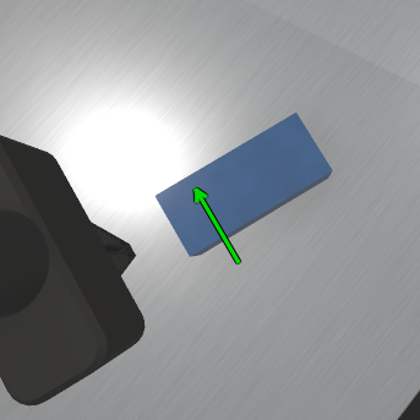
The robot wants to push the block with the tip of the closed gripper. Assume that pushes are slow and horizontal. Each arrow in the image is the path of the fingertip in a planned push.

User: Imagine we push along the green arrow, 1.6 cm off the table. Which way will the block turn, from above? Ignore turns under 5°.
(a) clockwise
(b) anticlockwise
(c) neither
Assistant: a

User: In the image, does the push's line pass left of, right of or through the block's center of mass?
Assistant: Left of it

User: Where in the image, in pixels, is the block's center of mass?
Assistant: (246, 186)
